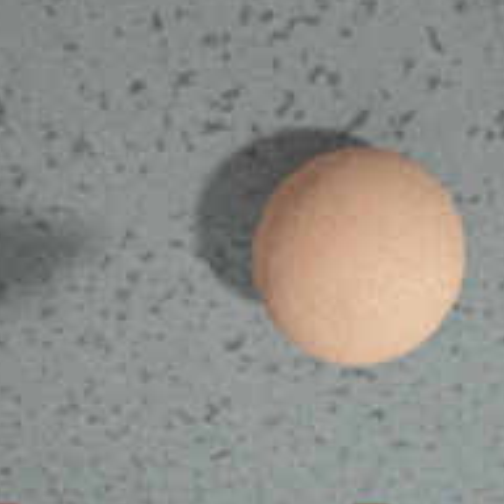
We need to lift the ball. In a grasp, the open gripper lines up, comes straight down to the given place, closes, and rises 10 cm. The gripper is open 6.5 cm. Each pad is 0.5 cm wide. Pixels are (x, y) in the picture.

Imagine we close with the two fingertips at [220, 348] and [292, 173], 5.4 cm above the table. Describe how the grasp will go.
The fingers miss it, and close on air.
